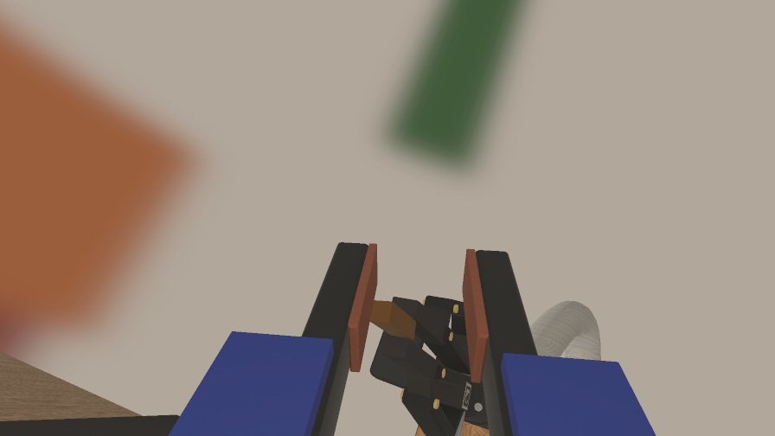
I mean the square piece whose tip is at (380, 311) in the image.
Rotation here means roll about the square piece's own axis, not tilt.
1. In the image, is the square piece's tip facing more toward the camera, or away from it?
toward
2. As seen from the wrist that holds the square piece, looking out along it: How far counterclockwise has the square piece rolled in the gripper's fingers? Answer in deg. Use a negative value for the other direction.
-5.7
